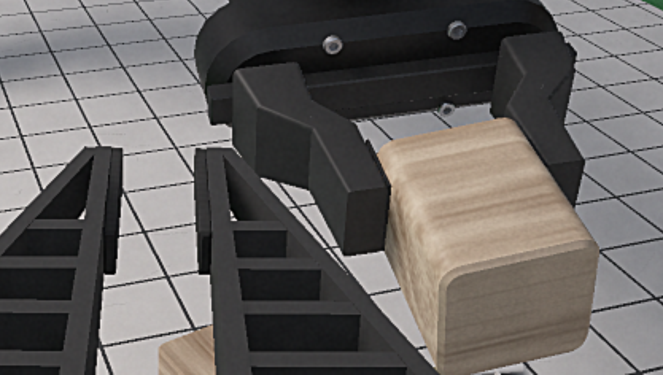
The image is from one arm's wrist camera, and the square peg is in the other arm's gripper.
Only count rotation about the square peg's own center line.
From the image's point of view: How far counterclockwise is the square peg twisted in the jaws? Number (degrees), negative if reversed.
5

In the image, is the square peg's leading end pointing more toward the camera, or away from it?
Toward

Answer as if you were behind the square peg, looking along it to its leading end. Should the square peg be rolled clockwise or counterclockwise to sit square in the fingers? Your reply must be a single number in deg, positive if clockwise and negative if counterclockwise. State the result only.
-5

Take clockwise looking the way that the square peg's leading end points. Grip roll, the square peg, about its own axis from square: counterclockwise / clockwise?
Clockwise

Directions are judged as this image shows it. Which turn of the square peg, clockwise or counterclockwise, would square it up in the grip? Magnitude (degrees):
Clockwise, 5 degrees
